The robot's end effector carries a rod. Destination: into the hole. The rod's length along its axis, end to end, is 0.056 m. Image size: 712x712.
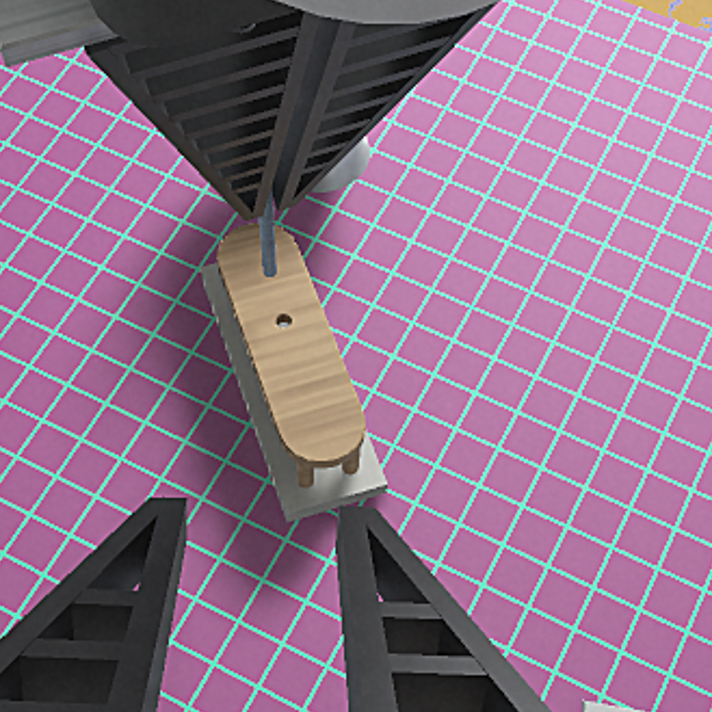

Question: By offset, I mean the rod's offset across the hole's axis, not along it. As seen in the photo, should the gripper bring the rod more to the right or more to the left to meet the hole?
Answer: It should bring it more to the right.
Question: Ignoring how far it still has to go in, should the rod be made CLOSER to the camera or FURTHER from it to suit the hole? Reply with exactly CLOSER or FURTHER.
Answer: CLOSER
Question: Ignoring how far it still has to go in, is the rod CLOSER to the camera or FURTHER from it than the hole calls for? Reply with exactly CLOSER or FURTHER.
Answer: FURTHER
